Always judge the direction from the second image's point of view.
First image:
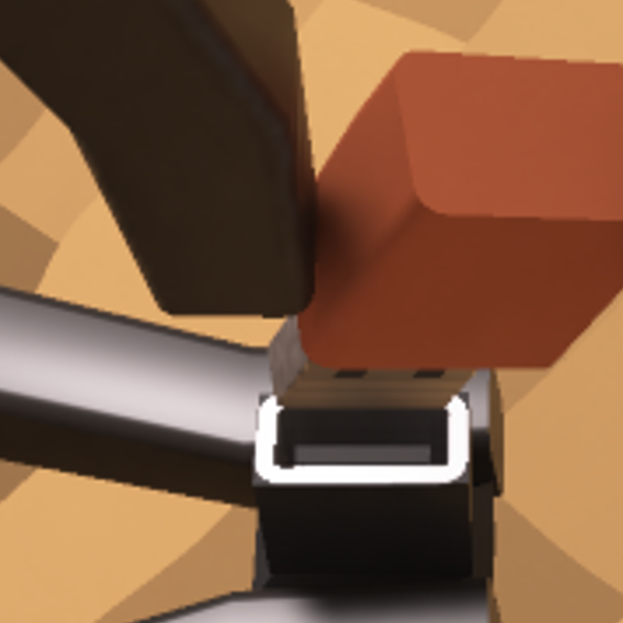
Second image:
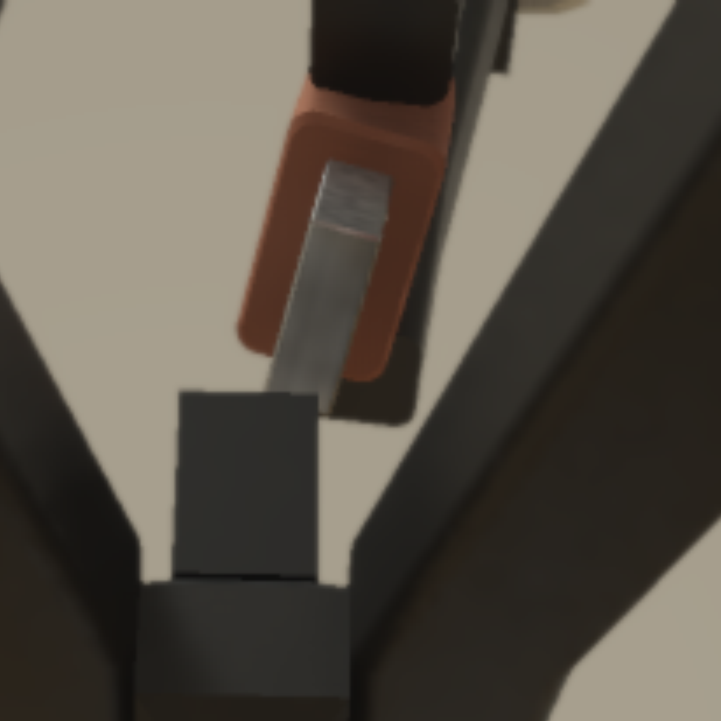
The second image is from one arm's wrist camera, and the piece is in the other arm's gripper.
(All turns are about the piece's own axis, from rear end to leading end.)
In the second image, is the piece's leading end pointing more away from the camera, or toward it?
toward

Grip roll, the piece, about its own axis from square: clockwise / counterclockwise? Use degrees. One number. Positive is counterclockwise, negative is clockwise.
-10
